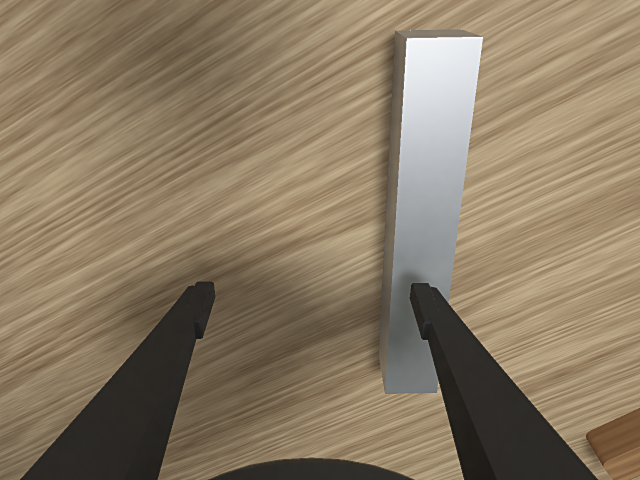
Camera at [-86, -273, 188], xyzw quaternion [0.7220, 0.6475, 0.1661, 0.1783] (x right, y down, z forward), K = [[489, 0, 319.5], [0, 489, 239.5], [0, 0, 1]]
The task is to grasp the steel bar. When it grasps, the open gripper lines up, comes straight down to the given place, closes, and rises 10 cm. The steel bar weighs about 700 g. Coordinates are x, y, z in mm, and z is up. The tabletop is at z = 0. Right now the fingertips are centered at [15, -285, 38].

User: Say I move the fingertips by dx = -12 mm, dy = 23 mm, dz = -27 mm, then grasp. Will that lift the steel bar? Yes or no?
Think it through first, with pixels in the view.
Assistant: Open fingertips: [277, 222] and [455, 223]
Their height above the table: 11 mm
Way in: clear.
The fingers overlap it by 14 mm from their tips.
Width at the pads: 23 mm
Once gripped, the pads press on it head-on.
Weight: about 700 g
Center of mass: [418, 234], 4 mm horizontally from the middle of where it's gripped
The pads can hold that.
Answer: Yes

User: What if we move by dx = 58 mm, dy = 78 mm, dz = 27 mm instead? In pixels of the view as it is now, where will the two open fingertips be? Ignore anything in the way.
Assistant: [442, 441] and [636, 441]

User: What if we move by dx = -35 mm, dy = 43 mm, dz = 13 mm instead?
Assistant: [320, 204] and [553, 206]

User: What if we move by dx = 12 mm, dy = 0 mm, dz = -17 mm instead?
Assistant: [228, 290] and [403, 291]
